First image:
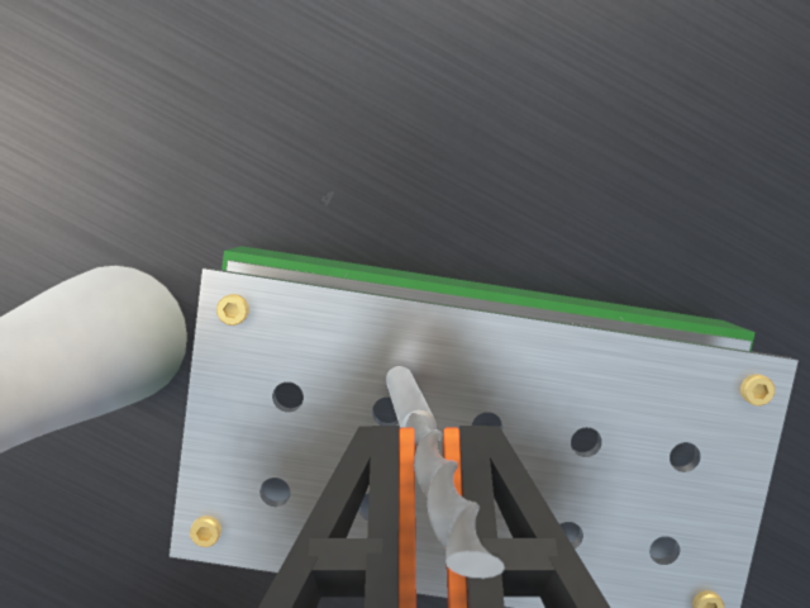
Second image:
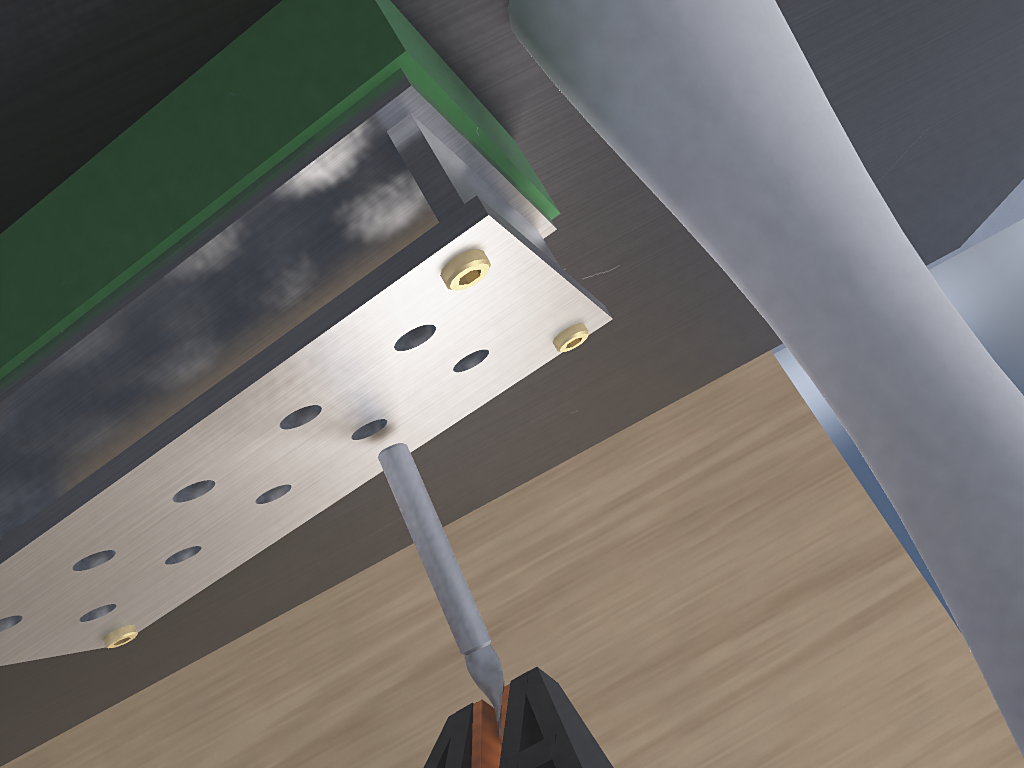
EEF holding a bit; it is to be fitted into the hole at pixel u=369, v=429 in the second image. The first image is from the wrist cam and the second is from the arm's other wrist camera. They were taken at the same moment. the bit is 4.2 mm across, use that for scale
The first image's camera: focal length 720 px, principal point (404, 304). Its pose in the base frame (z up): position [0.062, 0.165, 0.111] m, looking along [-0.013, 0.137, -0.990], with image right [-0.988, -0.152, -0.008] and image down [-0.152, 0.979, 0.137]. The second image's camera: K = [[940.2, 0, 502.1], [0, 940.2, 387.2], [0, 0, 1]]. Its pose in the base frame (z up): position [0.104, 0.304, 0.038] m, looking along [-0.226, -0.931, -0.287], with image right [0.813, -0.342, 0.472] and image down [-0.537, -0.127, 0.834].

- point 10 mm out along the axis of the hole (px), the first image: (385, 431)
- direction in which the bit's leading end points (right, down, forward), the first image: [-0.09, -0.10, 0.99]
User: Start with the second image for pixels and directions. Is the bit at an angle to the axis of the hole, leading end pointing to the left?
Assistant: no
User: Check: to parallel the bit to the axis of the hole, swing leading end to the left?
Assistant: yes
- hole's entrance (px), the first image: (387, 412)
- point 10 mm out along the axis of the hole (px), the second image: (404, 498)
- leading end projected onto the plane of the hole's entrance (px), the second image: (385, 437)
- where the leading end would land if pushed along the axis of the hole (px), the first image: (399, 376)
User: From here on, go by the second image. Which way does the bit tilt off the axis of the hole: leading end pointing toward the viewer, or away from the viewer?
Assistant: toward
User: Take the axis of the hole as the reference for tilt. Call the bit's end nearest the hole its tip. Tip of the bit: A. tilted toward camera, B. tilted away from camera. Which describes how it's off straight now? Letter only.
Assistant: A
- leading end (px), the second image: (391, 448)
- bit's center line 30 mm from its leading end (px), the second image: (483, 663)
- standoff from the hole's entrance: 1.7 mm
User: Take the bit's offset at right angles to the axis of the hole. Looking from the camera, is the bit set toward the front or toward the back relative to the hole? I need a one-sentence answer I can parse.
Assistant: It is set toward the back.
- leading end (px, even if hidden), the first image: (399, 378)
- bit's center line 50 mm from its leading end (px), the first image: (447, 497)
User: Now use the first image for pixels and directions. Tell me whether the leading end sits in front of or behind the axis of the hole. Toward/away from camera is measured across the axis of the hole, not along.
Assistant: in front
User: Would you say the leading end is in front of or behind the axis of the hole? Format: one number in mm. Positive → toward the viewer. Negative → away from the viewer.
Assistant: 6.0
